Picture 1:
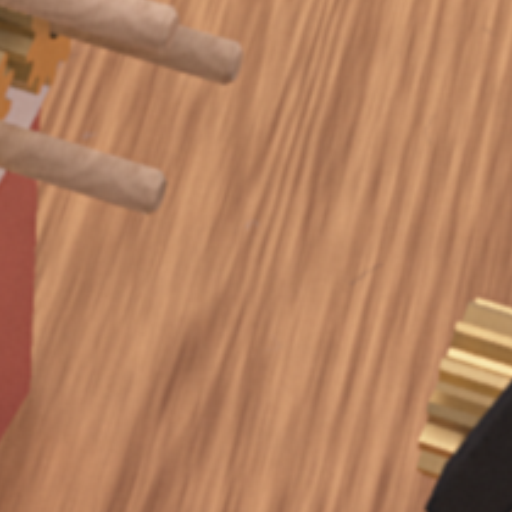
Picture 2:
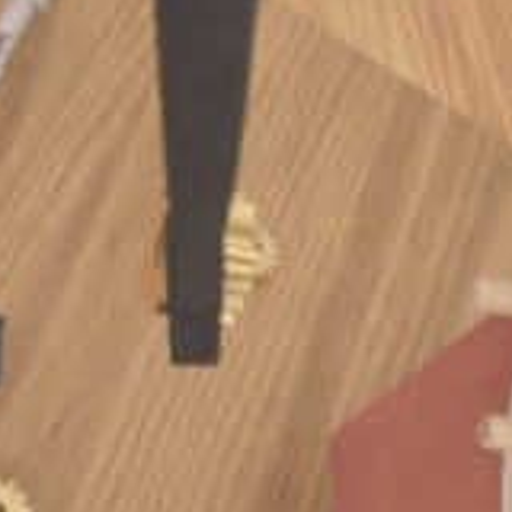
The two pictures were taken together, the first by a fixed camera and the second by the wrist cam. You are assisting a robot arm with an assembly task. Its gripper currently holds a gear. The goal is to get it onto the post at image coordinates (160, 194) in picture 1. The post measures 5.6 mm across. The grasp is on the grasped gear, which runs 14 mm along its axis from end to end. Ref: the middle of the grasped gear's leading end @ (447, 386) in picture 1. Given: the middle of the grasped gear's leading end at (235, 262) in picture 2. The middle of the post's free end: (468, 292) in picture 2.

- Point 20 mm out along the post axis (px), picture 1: (317, 244)
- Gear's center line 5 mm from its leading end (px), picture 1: (488, 399)
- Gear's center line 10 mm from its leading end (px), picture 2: (180, 253)
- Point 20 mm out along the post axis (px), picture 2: (366, 275)
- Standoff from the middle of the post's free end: 39.2 mm
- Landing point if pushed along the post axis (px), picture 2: (431, 294)
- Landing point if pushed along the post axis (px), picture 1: (139, 285)
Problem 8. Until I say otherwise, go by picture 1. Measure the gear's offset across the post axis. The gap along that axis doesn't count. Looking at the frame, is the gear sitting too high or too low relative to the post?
Too low
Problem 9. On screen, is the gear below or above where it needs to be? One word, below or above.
below
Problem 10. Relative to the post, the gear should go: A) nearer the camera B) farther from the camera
A
